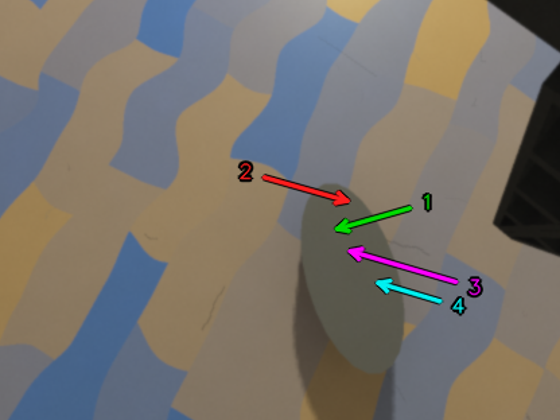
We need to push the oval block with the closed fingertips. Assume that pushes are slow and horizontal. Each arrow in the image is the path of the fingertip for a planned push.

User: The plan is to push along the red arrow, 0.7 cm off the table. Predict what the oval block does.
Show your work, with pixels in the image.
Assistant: The push goes from [264, 177] to [347, 200].
In the image, it goes mostly right.
The center of mass is at [349, 272].
The push's line passes above the center of mass.
Pushing right, above the center of mass, turns it clockwise.
Answer: It slides, and turns clockwise by about 25° (seen from above).
